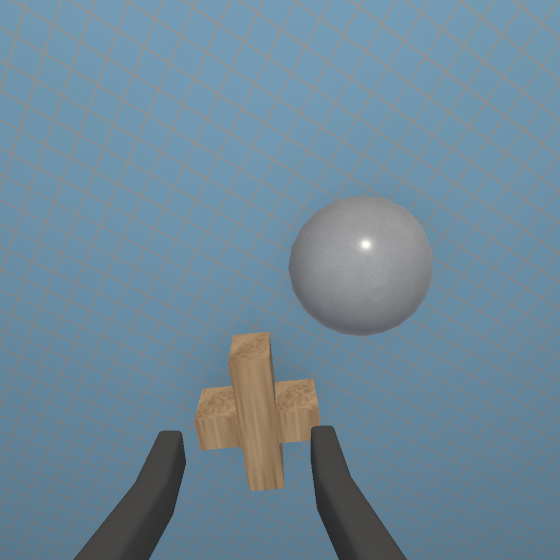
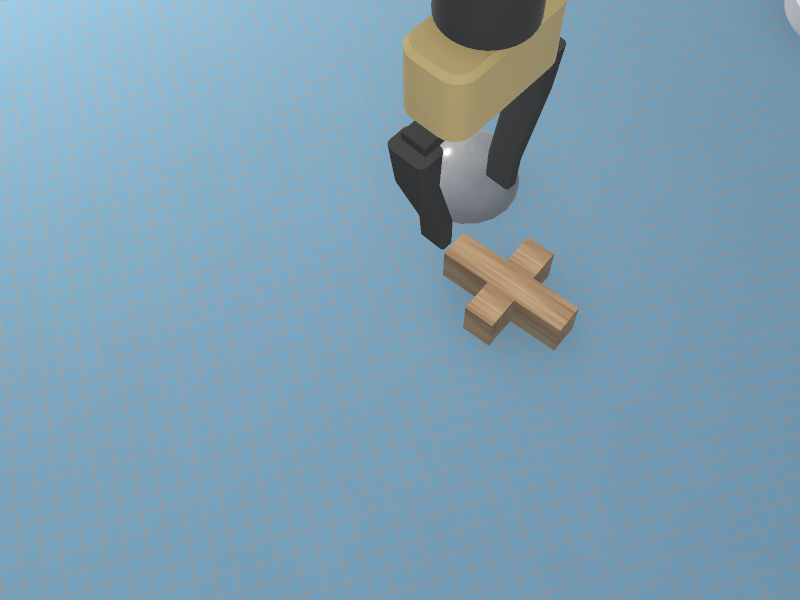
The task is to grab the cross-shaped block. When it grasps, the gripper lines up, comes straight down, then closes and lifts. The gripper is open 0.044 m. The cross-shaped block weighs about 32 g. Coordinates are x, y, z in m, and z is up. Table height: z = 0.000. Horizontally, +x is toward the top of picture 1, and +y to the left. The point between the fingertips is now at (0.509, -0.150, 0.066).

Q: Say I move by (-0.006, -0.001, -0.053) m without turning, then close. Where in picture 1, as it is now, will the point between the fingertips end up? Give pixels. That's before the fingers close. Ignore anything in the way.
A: (254, 370)

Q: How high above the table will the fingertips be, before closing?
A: 0.013 m

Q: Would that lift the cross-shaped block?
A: Yes.

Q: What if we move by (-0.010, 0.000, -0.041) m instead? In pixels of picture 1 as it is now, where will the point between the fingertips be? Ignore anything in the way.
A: (252, 393)

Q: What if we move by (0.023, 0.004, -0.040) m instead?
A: (242, 330)

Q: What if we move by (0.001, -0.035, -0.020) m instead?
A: (337, 402)

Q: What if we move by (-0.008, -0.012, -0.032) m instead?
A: (279, 403)

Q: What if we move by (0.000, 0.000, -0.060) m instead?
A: (253, 352)

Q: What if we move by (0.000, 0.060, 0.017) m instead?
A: (44, 494)
